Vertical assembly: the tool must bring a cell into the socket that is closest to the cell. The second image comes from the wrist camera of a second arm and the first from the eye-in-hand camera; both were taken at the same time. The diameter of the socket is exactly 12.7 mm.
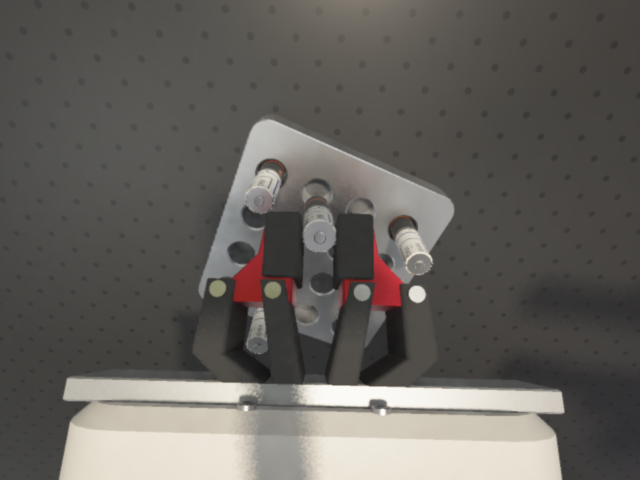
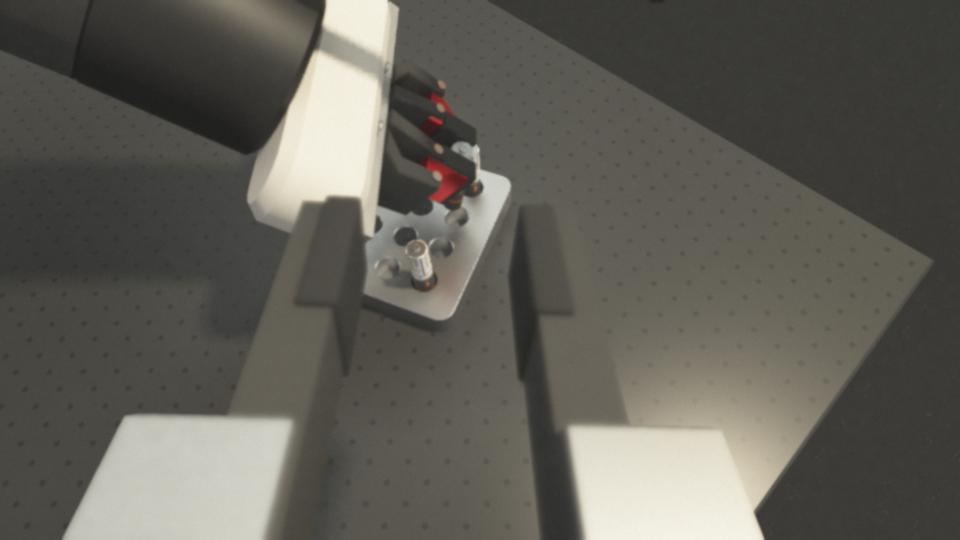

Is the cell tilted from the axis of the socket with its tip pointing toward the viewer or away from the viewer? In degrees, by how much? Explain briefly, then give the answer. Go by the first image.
If it were straight, the cell would be seen about 22° from end-on
It's seen about 11° from end-on
Its rear end leans 22 - 11 = 11° toward the viewer, so its tip points away from the viewer
So: 11° away

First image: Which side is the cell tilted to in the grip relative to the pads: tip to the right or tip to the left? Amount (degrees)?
2° left

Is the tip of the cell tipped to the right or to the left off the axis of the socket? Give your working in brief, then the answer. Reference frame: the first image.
Tip at (316, 207)
30 mm back along its center line: (318, 225)
If it were straight, that would be at (315, 240)
The difference has a component of 2.7 px to the right
At about 2.96 px/mm, that's 2.7 / 2.96 = 0.9 mm
Its rear end leans asin(0.9 / 30) = 2° that way, so its tip points to the left
So: Left

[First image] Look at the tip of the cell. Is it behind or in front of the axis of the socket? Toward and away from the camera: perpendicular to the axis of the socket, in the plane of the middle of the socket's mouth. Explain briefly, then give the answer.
The first image: tip at (316, 207), socket at (317, 193)
The second image: tip at (452, 203), socket at (456, 216)
Let g be the gap along the axis, d the offset away from the first image's camera, and s the offset to the right in the first image
s ≈ 0.1 mm
In the first image it looks 5.9 mm out along the axis: 0.34 g + 0.94 d = 5.9
In the second image it looks 7.6 mm out along the axis: 0.58 g + 0.11 d - 0.81 s = 7.6
Solving: g = 12.9 mm, d = 1.6 mm
So: Behind
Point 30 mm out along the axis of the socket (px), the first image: (315, 220)
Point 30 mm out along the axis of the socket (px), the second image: (452, 183)
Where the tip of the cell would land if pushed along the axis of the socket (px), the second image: (453, 216)
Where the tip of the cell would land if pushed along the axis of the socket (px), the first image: (317, 197)
